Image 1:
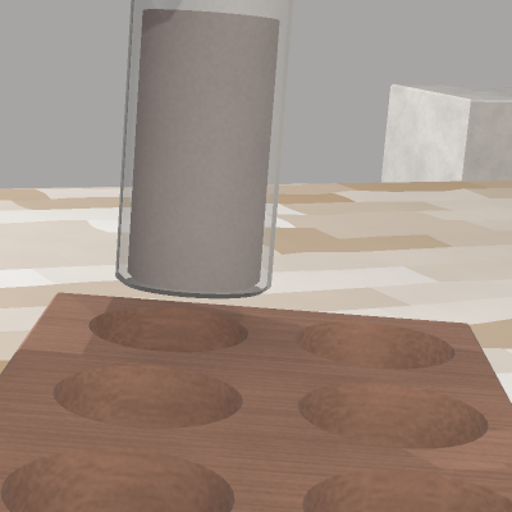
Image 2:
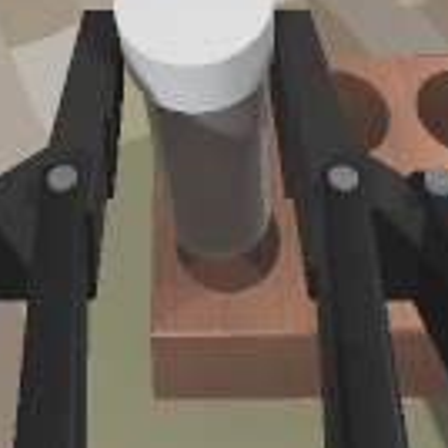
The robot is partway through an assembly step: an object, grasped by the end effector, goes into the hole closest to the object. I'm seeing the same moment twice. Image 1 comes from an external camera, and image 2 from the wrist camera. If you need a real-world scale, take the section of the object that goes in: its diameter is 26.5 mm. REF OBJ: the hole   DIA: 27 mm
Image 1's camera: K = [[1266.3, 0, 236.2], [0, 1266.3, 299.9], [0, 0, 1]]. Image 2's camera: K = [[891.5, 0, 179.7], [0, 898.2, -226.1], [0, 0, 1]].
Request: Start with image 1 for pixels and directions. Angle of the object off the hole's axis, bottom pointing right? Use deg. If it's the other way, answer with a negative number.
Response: 0
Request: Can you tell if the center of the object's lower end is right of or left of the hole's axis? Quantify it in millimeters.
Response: Right, 3.7 mm
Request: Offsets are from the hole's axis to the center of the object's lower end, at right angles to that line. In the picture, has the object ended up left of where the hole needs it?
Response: No
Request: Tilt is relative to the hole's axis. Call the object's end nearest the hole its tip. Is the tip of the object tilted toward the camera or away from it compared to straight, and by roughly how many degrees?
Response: Toward the camera, 5°
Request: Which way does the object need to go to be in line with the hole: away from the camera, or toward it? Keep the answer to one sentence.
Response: It needs to go toward the camera.
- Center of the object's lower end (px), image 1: (193, 286)
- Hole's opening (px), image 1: (168, 328)
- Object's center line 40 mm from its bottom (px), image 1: (209, 46)
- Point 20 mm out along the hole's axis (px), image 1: (175, 212)
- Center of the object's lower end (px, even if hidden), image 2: (218, 208)
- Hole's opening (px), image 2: (227, 236)
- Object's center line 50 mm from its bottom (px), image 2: (204, 90)
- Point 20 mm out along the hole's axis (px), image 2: (229, 195)
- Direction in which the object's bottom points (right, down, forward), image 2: [0.09, 0.80, 0.59]
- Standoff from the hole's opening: 7.1 mm
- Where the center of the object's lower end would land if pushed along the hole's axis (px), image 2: (217, 222)
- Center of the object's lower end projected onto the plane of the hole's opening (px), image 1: (190, 326)
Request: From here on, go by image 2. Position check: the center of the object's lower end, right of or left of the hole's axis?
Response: Left
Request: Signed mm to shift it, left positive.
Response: -2.7 mm
